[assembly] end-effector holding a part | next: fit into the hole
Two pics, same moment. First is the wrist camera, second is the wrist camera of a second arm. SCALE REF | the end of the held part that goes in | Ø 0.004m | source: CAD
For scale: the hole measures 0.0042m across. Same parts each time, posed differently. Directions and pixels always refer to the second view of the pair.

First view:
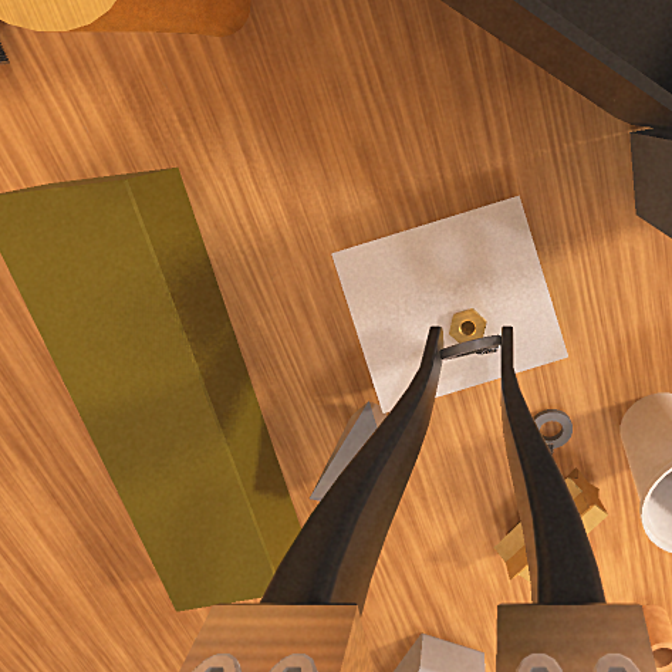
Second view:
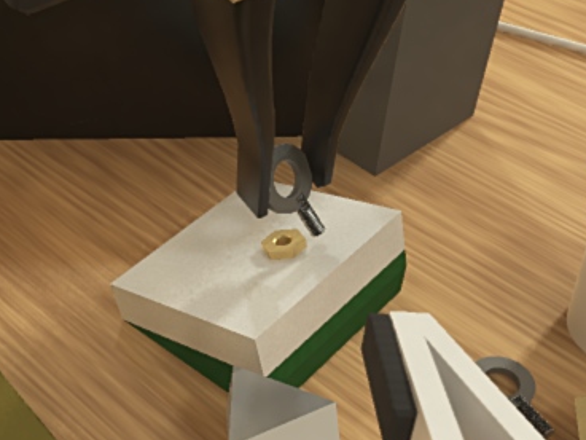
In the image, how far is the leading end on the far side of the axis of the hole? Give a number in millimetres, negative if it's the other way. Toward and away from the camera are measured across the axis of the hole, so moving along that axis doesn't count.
-0.8

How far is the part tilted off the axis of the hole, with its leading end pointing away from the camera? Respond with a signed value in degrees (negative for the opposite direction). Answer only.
-1

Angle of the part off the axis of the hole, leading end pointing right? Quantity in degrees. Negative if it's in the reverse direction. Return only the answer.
20

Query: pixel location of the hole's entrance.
(283, 240)

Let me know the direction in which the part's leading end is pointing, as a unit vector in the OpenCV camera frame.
[0.55, 0.67, 0.51]

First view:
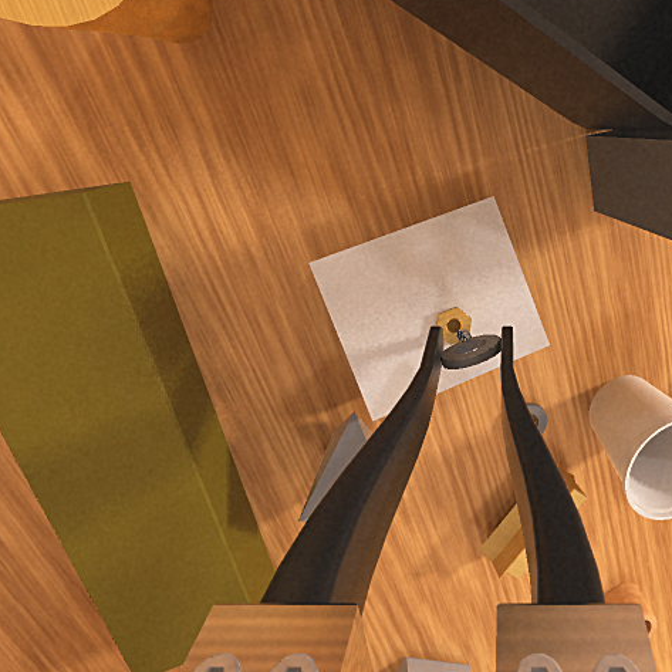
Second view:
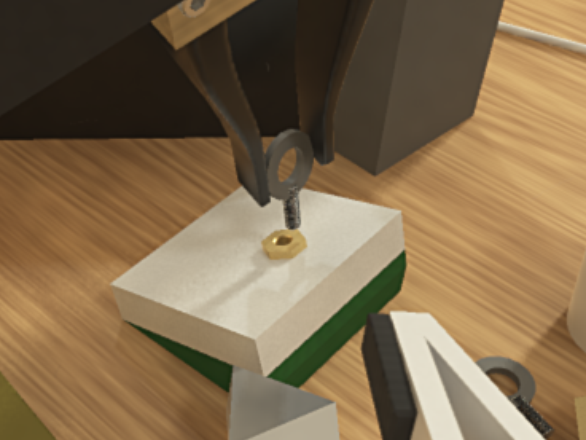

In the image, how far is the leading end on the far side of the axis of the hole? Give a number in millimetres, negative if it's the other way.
-1.1

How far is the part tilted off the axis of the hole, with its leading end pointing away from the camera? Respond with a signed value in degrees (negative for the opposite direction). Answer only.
4

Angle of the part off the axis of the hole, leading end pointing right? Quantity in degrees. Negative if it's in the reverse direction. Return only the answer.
-4

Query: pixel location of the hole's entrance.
(283, 240)

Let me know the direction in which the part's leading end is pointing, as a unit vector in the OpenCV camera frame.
[0.15, 0.73, 0.66]

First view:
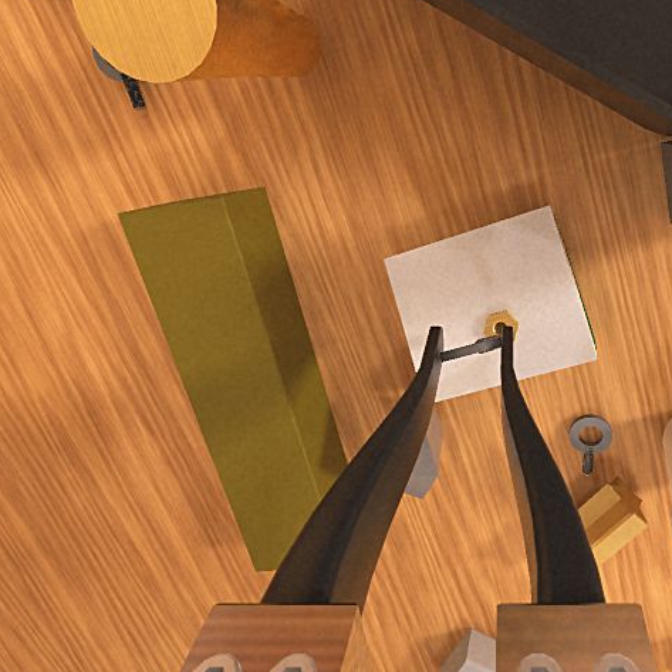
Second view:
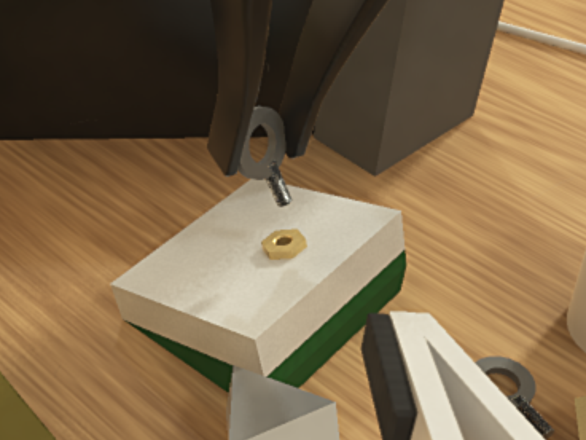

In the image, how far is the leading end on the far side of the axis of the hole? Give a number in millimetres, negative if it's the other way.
-1.4

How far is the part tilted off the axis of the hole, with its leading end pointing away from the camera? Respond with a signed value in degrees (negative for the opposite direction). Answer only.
3

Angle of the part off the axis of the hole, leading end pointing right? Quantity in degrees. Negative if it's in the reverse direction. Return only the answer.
11

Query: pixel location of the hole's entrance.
(283, 240)

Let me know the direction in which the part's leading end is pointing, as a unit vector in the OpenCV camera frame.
[0.40, 0.68, 0.61]

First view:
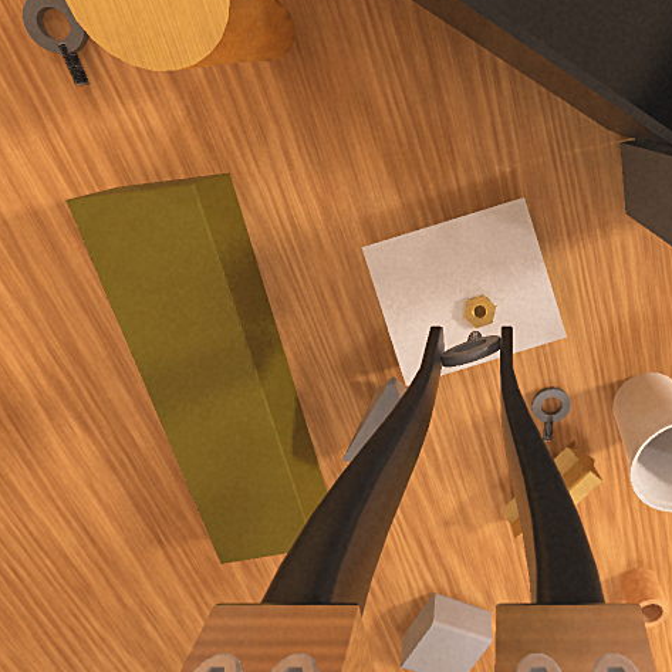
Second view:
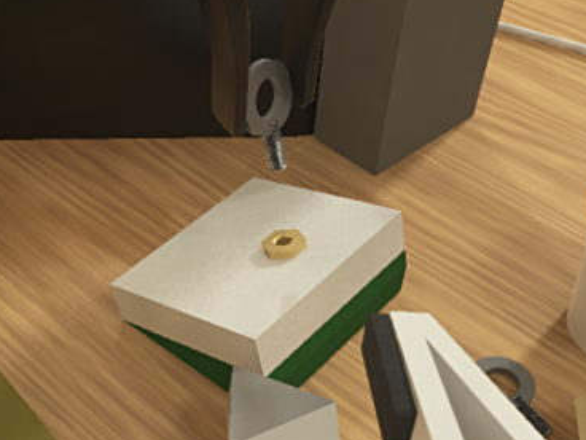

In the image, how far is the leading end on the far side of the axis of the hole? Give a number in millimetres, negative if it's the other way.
-3.7

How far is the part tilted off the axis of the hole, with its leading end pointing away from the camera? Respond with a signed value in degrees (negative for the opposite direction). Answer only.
0

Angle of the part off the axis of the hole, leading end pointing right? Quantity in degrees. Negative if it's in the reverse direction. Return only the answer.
0

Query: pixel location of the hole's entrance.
(283, 240)

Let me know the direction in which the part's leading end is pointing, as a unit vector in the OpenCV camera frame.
[0.22, 0.77, 0.60]

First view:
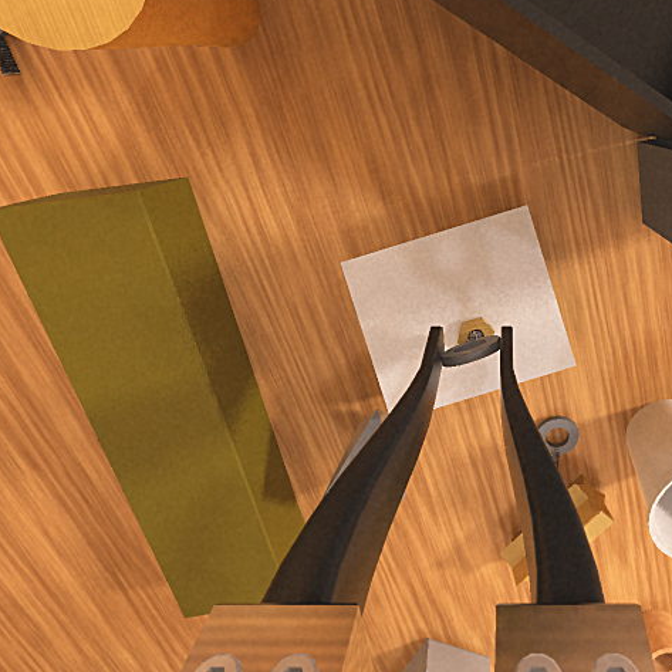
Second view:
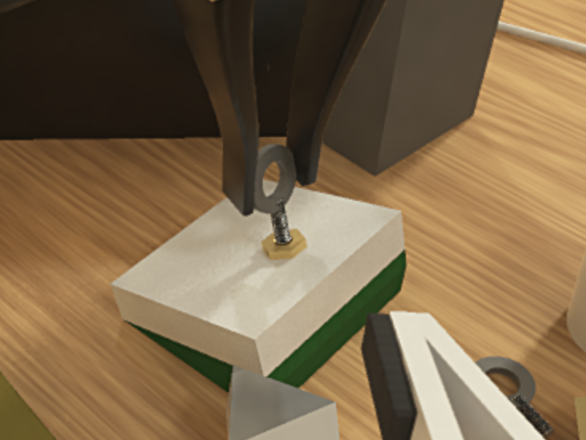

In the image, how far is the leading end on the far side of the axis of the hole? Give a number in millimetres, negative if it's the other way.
0.0

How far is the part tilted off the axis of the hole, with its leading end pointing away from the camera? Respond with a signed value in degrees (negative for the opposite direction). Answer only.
0

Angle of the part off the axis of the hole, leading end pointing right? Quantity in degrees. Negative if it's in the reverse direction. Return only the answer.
0

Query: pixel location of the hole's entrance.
(283, 240)

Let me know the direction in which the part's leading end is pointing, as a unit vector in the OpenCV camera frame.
[0.22, 0.77, 0.60]

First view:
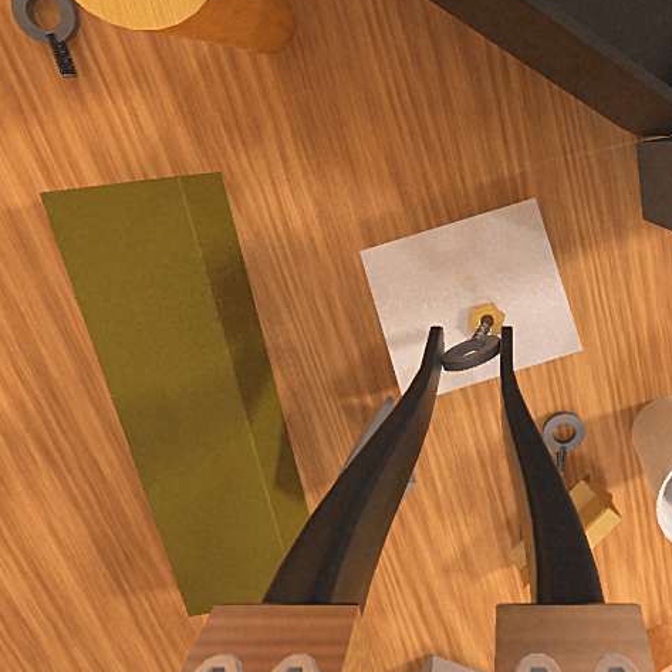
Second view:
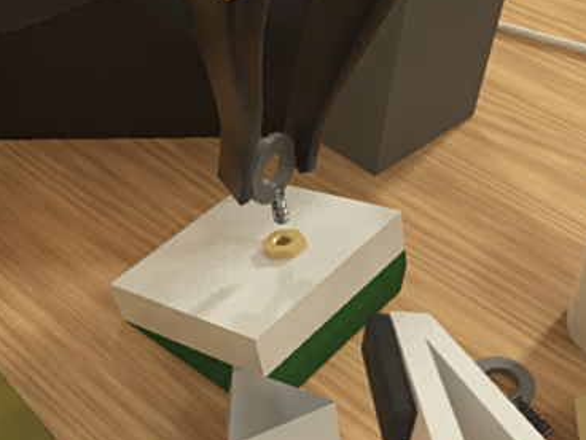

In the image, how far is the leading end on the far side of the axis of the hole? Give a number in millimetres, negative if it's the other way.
-1.8

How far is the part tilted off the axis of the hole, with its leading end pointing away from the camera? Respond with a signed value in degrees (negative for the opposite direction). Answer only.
17

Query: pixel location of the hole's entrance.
(283, 240)

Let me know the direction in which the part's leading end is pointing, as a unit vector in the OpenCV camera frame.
[0.22, 0.54, 0.81]
